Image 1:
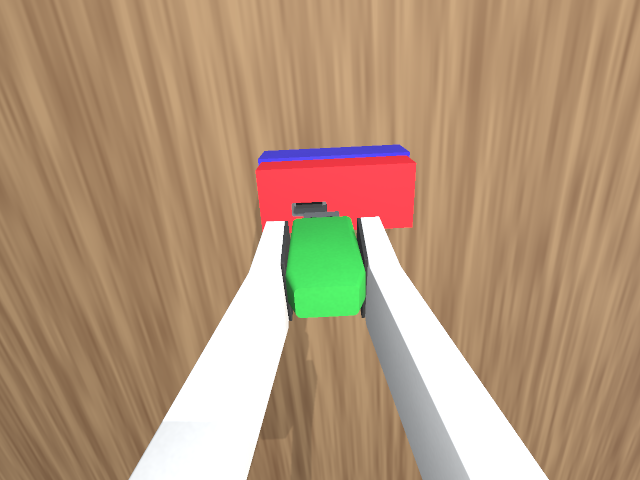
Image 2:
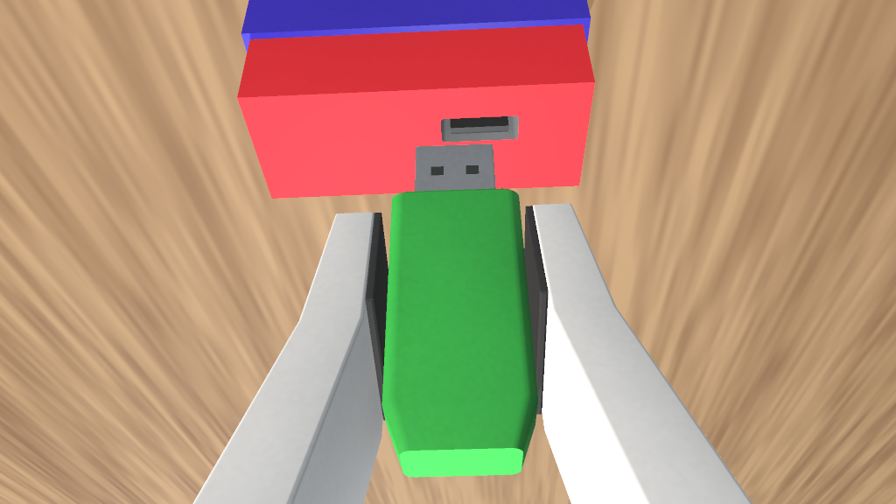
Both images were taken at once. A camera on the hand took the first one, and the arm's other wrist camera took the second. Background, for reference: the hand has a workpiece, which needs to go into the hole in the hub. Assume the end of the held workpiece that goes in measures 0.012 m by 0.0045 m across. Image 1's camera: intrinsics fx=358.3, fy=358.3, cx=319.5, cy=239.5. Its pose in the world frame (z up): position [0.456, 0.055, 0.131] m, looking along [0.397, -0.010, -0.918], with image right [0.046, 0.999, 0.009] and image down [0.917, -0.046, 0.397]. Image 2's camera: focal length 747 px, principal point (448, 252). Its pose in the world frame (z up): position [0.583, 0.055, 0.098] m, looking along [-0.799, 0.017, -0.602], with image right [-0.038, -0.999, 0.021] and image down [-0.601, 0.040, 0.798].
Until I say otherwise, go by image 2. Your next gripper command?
Shift the workpiece 0.004 m to the right and 0.001 m further from the camera. Then push it straight in.
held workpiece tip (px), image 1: (321, 217)
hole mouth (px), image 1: (309, 209)
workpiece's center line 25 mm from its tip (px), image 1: (323, 249)
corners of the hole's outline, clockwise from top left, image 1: (291, 203), (326, 201), (327, 215), (292, 216)
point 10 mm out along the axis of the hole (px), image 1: (308, 218)
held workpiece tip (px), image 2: (454, 154)
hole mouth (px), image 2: (479, 129)
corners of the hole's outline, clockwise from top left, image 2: (440, 119), (519, 115), (517, 139), (441, 142)
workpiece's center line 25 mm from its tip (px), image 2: (457, 283)
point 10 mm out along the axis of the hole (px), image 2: (482, 174)
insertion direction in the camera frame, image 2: [-0.02, -0.80, 0.60]
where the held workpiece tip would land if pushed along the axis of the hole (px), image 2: (453, 125)
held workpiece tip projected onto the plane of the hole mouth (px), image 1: (321, 211)
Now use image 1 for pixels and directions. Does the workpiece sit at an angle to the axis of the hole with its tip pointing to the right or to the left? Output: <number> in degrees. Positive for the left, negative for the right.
1
